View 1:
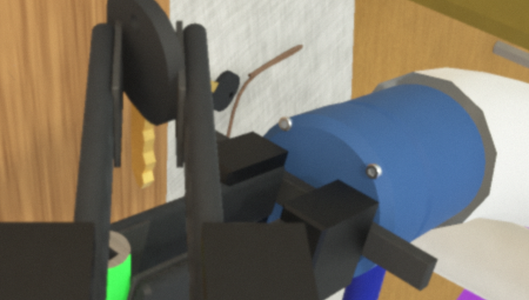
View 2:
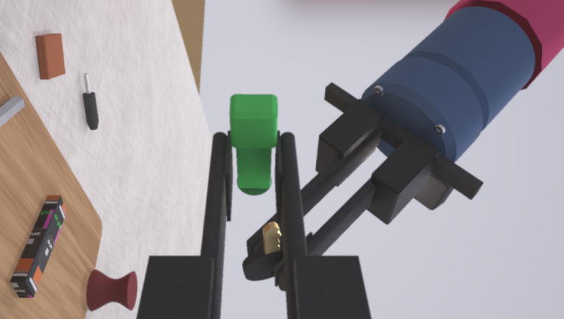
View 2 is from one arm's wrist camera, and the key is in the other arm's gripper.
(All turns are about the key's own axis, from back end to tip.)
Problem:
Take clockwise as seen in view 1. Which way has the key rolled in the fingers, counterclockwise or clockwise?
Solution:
counterclockwise
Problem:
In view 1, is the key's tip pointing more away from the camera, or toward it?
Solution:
away
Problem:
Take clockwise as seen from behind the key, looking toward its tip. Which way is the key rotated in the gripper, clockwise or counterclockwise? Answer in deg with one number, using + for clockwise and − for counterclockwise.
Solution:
-29
